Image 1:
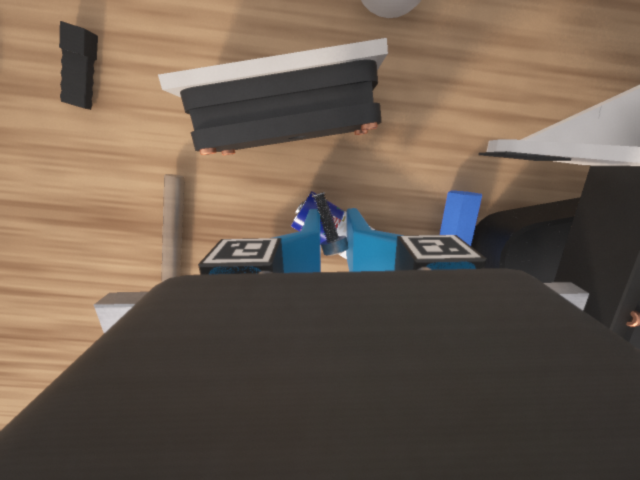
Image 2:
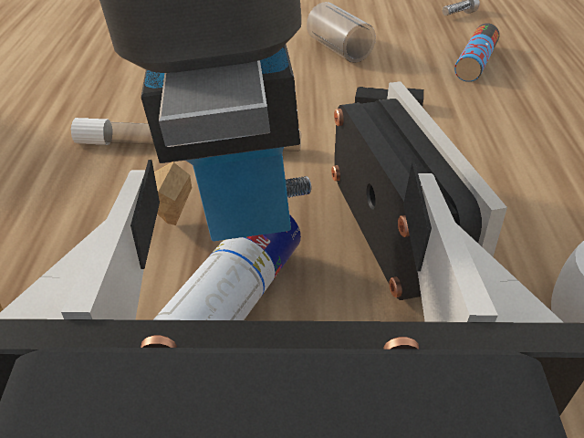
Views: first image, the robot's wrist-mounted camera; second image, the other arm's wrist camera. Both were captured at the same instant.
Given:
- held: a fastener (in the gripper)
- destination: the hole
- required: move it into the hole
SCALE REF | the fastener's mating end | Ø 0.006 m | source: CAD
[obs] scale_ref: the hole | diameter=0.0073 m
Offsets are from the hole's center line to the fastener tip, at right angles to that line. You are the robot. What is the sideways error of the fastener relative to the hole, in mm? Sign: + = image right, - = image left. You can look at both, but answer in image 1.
+4.8 mm
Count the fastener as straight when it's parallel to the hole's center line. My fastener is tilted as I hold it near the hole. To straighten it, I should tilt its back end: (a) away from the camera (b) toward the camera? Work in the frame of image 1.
a
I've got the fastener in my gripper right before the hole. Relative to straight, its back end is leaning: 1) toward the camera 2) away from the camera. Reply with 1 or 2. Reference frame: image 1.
1
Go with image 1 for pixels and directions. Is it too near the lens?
Yes
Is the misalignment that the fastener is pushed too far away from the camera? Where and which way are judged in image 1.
No
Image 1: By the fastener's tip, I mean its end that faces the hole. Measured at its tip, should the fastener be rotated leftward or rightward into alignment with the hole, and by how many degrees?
Rightward, 9°
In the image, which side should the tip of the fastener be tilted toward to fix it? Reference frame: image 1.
Right
